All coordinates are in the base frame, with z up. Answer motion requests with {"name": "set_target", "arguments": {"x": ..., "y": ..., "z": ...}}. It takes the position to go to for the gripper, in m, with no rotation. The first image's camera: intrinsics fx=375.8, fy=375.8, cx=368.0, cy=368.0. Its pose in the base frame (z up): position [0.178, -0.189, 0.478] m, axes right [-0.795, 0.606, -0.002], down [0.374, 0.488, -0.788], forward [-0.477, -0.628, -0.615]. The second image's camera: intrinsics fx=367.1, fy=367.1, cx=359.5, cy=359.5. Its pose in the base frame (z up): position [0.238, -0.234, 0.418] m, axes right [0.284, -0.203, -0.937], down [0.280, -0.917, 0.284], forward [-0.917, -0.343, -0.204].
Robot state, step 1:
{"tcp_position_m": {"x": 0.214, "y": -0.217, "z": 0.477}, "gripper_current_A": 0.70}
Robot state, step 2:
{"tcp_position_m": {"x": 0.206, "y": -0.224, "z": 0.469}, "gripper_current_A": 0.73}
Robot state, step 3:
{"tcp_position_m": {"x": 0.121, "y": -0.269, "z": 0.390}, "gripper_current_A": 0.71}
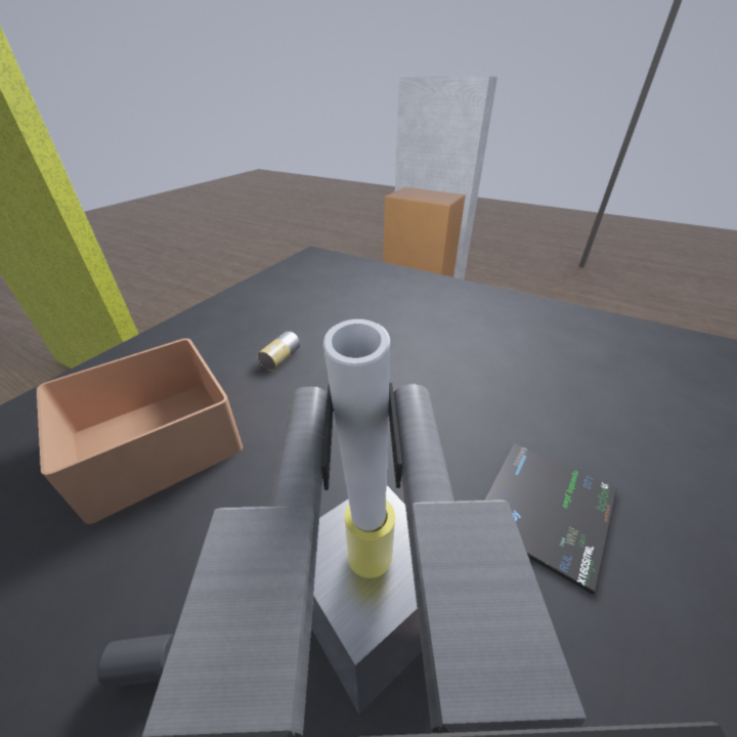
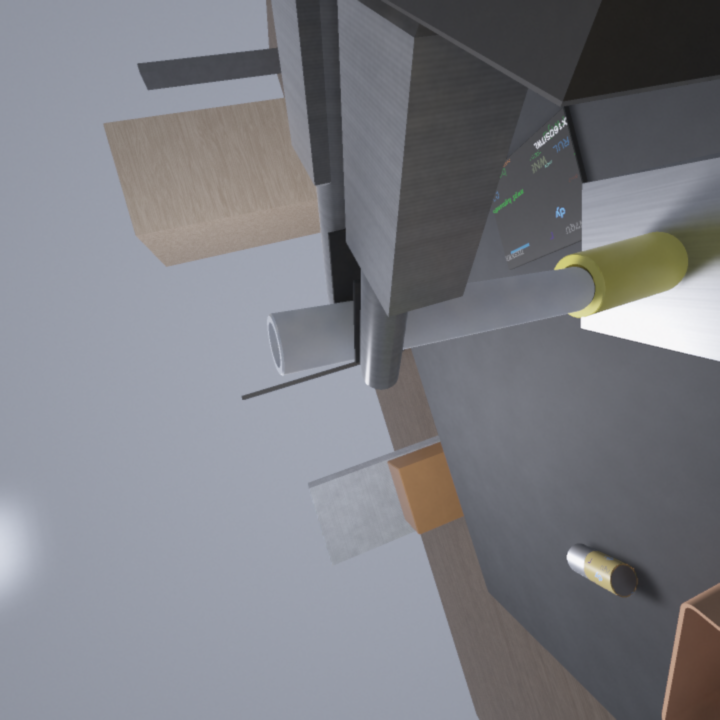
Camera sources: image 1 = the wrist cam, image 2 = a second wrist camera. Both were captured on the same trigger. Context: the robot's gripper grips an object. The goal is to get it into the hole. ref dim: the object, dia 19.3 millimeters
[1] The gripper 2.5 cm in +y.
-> {"name": "set_target", "arguments": {"x": 0.121, "y": -0.244, "z": 0.390}}
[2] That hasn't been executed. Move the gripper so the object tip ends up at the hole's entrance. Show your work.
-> Now at {"x": 0.121, "y": -0.269, "z": 0.390}
Move by {"x": 0.000, "y": 0.001, "z": -0.002}
x: 0.121 + 0.000 = 0.121
y: -0.269 + 0.001 = -0.268
z: 0.390 - 0.002 = 0.388
So: {"name": "set_target", "arguments": {"x": 0.121, "y": -0.268, "z": 0.388}}
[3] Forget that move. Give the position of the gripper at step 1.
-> {"x": 0.214, "y": -0.217, "z": 0.477}
